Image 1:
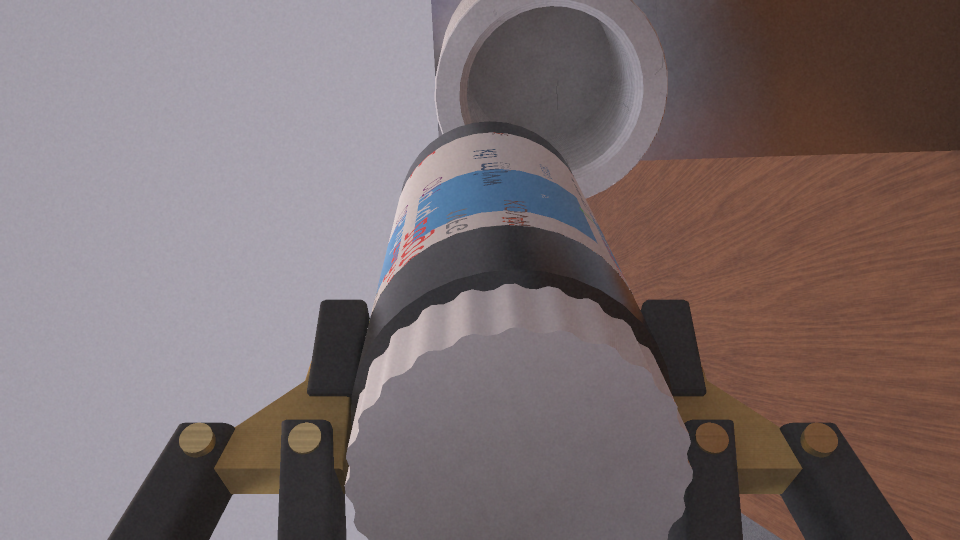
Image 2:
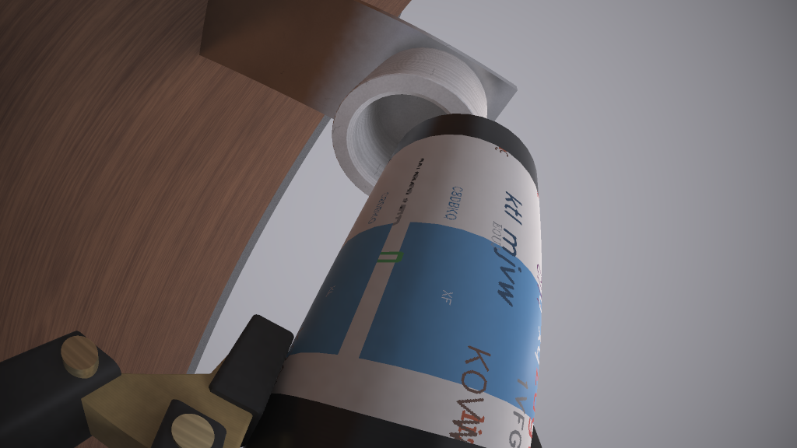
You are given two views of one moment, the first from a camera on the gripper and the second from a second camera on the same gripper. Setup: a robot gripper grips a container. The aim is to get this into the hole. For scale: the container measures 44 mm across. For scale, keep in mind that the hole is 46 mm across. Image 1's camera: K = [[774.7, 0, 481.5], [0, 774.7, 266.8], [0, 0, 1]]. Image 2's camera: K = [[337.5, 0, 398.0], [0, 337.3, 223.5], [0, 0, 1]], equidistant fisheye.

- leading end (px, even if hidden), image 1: x=489, y=208
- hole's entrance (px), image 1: x=551, y=95
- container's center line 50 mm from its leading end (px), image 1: x=498, y=290
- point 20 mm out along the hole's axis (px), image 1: x=558, y=113
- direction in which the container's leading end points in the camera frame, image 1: [-0.03, -0.38, 0.92]
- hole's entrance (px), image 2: x=404, y=149
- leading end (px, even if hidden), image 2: x=463, y=177
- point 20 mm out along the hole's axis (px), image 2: x=392, y=176
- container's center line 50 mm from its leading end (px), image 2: x=428, y=322
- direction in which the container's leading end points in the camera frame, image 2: [0.27, -0.67, 0.69]
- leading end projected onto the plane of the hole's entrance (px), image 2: x=470, y=134
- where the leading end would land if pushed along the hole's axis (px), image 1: x=487, y=170

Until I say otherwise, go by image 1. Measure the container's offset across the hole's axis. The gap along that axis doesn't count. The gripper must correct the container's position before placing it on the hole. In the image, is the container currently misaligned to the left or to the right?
To the left

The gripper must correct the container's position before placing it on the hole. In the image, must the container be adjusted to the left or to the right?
To the right

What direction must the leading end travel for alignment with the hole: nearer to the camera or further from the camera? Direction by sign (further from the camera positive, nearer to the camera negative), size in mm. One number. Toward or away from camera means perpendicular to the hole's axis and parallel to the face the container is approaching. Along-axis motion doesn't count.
-17

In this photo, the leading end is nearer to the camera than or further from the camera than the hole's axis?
further

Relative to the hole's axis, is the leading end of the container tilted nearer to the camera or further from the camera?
further

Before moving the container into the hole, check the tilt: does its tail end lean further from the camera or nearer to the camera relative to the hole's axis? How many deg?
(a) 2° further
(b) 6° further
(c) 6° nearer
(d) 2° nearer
d

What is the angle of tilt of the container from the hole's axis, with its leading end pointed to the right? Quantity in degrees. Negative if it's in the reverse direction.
-1

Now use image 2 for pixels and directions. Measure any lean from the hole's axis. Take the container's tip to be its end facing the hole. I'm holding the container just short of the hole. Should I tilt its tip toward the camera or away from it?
Away from the camera.

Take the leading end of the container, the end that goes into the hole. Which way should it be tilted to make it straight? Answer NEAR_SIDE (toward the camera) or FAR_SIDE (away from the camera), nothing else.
FAR_SIDE
